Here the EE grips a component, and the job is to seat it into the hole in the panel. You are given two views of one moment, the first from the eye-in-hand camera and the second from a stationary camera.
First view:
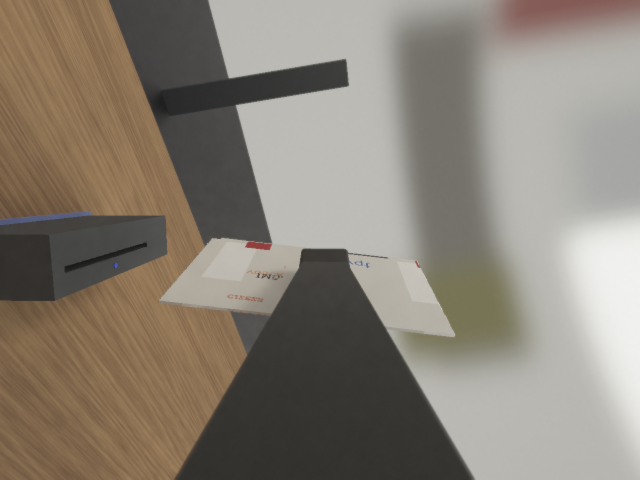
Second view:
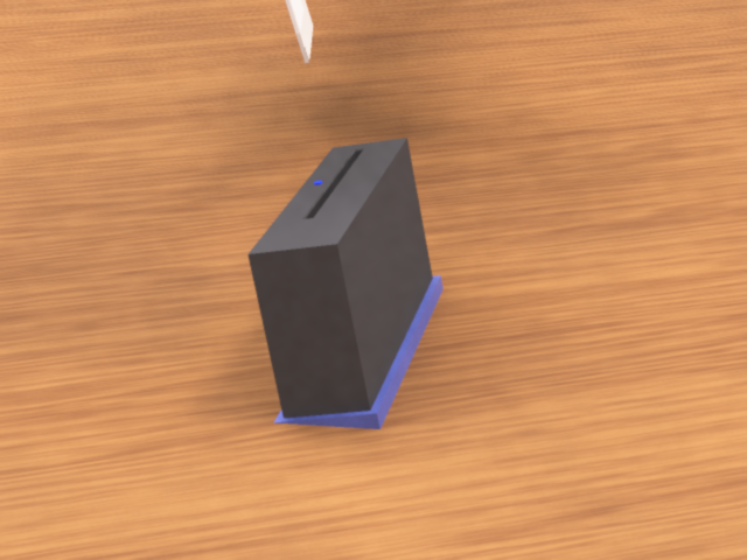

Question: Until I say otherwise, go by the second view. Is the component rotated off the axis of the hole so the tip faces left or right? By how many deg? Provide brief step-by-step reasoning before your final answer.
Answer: Tip at [309, 44]
10 mm back along its center line: [296, 2]
If it were straight, that would be at [301, 1]
The difference has a component of 4.8 px left
At about 4.35 px/mm, that's 4.8 / 4.35 = 1.1 mm
Its rear end leans asin(1.1 / 10) = 6° that way, so its tip points right
Final answer: 6 degrees right
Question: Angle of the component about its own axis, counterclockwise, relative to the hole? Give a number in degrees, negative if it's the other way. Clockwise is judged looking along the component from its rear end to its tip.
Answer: 13
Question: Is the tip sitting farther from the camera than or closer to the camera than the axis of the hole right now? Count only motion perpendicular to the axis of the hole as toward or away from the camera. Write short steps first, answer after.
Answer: The second view: tip at [309, 44], hole at [335, 181]
The first view: tip at [190, 263], hole at [114, 254]
Let g be the gap along the axis, d the offset away from the second view's camera, and s the offset to the right in the second view
s ≈ 0.4 mm
In the second view it looks 32.4 mm out along the axis: 0.97 g + 0.25 d = 32.4
In the first view it looks 23.9 mm out along the axis: 0.88 g - 0.43 d - 0.2 s = 23.9
Solving: g = 31.3 mm, d = 8.2 mm
Final answer: Farther
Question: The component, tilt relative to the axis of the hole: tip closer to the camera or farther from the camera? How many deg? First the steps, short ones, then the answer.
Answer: Tip at [309, 44]
10 mm back along its center line: [296, 2]
If it were straight, that would be at [301, 1]
The difference has a component of 0.2 px farther from the camera
At about 0.65 px/mm, that's 0.2 / 0.65 = 0.3 mm
Its rear end leans asin(0.3 / 10) = 2° that way, so its tip points closer to the camera
Final answer: 2 degrees closer
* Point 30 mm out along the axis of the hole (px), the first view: [194, 255]
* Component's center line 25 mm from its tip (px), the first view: [261, 272]
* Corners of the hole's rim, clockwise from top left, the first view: [65, 266], [146, 242], [147, 246], [66, 272]
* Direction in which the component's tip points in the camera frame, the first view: [-0.99, -0.12, -0.01]
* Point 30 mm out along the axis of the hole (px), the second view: [310, 56]
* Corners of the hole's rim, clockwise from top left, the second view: [354, 150], [362, 149], [312, 217], [304, 218]
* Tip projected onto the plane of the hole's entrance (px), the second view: [335, 172]
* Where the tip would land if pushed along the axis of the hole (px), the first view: [102, 263]
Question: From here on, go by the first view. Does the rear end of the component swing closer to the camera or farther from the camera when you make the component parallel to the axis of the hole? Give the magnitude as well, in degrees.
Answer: 1 degree closer
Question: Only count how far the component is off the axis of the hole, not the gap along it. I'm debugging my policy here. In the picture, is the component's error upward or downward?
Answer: Downward
